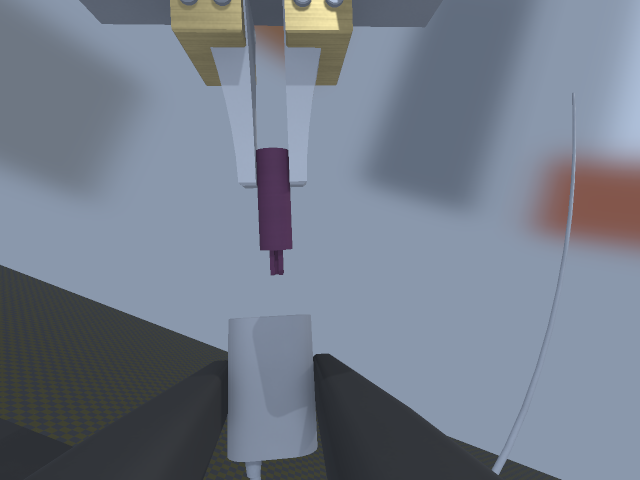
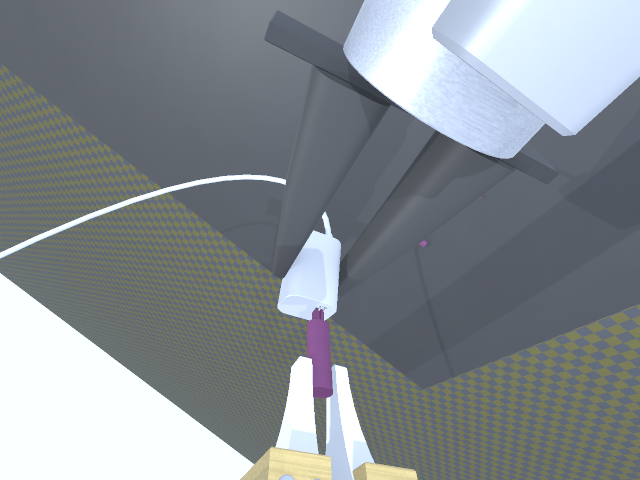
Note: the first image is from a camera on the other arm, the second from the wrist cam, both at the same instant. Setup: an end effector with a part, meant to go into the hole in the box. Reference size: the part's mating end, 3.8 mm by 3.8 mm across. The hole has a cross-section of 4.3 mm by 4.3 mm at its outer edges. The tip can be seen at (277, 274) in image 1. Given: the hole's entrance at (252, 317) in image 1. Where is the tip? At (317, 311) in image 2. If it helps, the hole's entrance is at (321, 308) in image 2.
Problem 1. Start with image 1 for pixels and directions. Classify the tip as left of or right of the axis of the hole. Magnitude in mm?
8.3 mm right
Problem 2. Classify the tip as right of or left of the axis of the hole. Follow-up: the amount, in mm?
8.3 mm right
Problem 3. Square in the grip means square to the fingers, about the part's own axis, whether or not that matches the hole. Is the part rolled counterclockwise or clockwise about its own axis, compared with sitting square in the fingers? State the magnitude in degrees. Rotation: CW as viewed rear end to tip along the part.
Unclear from this view: probably between 23.0 deg clockwise and 13.0 deg counterclockwise. I'd look again from closer, or from another side.
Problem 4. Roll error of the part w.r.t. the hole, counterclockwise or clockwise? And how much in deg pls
Unclear from this view: somewhere between 5.0 deg clockwise and 31.0 deg counterclockwise. I'd look again from closer, or from another side.
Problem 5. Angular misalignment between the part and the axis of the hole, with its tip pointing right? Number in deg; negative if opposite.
1.3
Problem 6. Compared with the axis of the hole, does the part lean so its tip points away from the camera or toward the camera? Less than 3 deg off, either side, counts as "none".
Away
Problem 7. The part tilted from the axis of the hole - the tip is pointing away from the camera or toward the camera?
Away
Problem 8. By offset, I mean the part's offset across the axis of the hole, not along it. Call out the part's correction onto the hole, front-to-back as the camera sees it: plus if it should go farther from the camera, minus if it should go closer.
+20.3 mm
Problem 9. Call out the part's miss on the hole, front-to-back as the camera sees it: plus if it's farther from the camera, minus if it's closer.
-20.3 mm
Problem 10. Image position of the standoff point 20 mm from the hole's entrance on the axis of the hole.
(251, 260)
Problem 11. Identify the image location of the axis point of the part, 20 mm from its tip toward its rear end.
(274, 208)
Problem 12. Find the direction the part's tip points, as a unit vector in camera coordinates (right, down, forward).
[0.04, 1.00, 0.04]
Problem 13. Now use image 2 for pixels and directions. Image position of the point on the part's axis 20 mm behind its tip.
(318, 350)
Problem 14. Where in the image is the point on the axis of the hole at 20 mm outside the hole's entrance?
(318, 346)
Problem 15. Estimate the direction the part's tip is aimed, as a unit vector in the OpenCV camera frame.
[-0.02, -0.62, 0.78]
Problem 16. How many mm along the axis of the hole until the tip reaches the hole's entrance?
11.9 mm
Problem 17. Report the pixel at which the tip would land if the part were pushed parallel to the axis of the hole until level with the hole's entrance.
(320, 287)
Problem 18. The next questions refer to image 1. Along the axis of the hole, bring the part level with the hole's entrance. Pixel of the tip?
(278, 314)
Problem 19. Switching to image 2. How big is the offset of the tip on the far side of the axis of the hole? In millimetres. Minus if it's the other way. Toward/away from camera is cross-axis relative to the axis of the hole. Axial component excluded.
-21.9
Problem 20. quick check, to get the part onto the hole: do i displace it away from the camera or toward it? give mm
away from the camera, 21.9 mm
